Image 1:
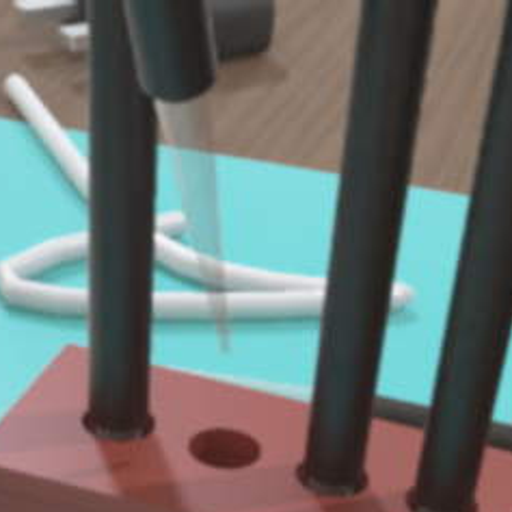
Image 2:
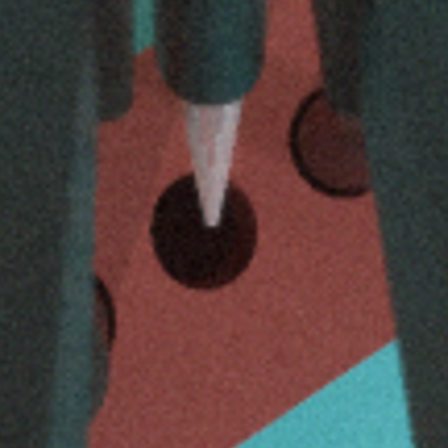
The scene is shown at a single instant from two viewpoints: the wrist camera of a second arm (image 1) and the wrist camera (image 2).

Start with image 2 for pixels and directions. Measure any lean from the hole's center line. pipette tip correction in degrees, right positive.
-2

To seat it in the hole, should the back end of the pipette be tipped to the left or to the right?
right

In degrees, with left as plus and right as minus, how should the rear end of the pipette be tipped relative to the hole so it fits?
-2°

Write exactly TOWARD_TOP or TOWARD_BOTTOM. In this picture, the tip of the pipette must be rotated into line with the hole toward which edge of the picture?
TOWARD_TOP

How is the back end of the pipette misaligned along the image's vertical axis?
Tilted up

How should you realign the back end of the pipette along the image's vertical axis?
Tilt it down

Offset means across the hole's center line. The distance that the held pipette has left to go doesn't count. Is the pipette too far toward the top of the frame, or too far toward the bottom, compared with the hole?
Too far toward the top

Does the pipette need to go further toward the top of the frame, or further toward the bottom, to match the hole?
Further toward the bottom
